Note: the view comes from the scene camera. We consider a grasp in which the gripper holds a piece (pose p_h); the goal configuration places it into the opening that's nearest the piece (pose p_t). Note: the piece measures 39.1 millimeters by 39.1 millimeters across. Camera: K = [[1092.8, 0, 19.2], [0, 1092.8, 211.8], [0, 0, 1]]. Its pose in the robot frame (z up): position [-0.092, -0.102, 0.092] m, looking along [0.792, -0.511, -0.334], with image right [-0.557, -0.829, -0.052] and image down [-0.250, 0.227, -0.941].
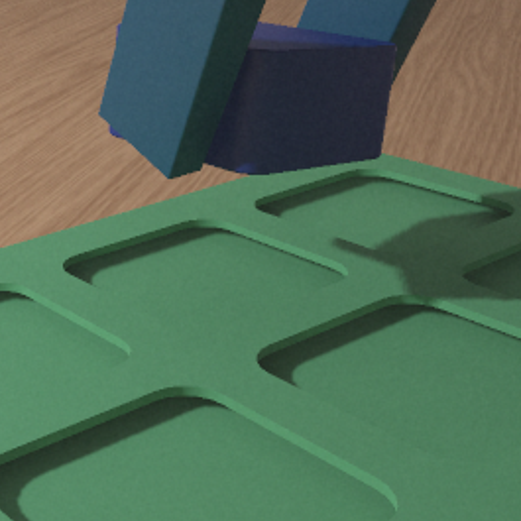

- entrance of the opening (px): (201, 267)
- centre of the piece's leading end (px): (242, 144)
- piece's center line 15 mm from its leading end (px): (251, 66)
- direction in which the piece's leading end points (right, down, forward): [-0.06, 0.96, 0.27]
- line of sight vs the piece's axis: 78.7 degrees
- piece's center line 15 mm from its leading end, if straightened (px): (243, 67)
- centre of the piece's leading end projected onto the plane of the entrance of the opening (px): (240, 269)

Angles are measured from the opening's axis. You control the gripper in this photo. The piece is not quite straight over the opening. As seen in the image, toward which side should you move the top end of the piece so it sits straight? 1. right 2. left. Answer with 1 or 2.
2

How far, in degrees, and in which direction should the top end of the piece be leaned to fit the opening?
5.5° to the left

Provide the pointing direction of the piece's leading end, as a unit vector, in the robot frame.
[0.01, 0.13, -0.99]

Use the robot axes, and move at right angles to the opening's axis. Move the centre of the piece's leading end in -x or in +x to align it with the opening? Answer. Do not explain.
+x

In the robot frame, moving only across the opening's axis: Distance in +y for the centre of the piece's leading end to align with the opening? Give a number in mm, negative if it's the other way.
5.0

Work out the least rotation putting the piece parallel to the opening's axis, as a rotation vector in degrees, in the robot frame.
[-7, 0, 0]

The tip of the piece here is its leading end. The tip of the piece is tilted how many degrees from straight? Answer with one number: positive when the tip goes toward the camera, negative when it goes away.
+4.9°

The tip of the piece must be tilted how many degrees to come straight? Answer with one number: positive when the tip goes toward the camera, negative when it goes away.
-4.9°
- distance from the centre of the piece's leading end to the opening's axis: 7.6 mm
